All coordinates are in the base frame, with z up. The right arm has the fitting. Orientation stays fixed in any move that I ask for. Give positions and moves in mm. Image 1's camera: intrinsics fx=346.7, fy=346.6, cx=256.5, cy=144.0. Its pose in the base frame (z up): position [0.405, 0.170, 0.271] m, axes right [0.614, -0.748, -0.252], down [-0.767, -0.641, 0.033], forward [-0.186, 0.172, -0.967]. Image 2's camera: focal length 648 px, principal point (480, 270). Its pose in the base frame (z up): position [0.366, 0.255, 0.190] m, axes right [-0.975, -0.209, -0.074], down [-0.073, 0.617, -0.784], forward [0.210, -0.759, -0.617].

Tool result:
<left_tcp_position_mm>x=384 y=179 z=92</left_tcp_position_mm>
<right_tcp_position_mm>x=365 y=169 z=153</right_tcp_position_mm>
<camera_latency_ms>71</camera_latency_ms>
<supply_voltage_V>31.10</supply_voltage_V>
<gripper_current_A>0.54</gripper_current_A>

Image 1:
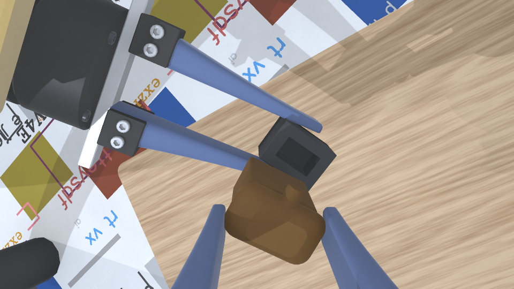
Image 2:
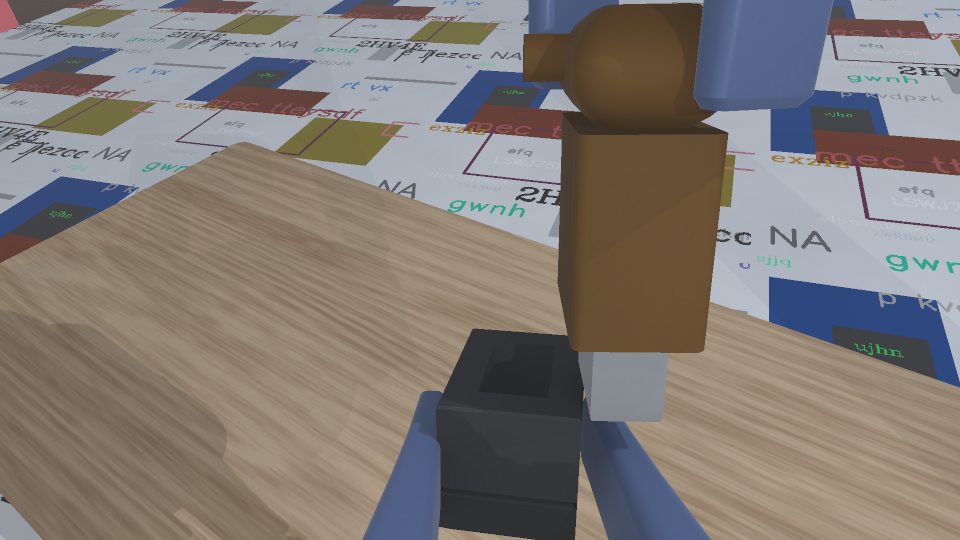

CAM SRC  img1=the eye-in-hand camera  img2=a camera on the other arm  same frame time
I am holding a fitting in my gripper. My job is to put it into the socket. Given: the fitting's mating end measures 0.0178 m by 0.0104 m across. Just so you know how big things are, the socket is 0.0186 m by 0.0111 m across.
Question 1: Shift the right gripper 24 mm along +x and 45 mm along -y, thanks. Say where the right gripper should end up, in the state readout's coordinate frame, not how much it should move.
x=389 y=124 z=153
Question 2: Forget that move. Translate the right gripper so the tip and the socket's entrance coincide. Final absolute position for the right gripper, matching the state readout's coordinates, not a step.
x=381 y=164 z=151
